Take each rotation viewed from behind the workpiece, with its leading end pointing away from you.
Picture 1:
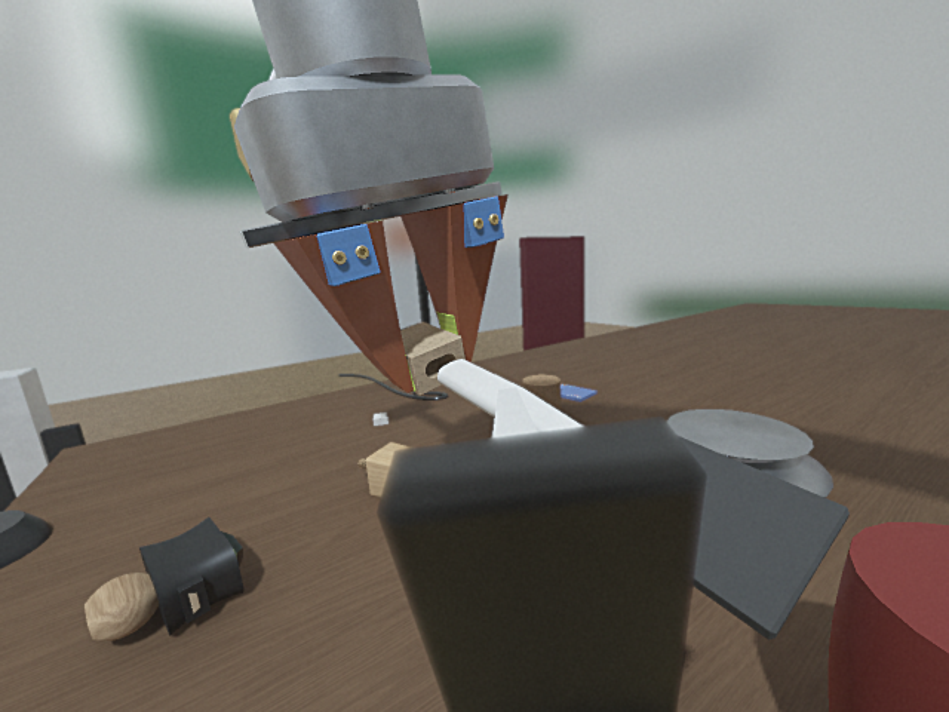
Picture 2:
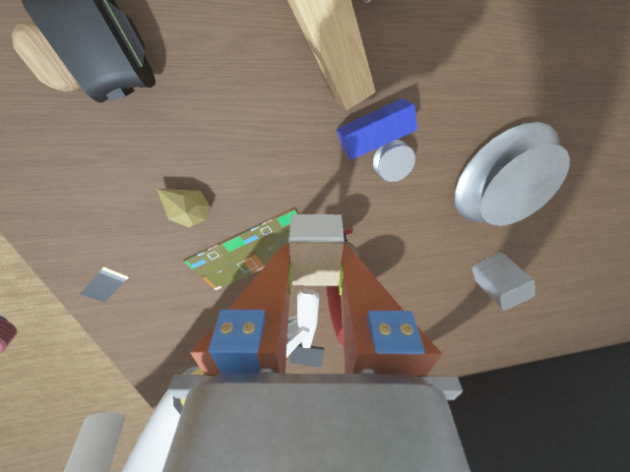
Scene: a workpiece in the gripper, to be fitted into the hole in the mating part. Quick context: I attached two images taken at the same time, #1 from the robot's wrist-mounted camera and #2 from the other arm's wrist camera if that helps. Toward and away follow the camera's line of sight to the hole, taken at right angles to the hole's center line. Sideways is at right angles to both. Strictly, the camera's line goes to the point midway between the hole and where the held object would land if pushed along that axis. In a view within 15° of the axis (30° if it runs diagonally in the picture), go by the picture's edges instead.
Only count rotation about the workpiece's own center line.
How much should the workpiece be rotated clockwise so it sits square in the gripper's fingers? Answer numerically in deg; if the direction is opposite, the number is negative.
7
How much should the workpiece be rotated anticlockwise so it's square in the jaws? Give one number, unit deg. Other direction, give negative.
-7
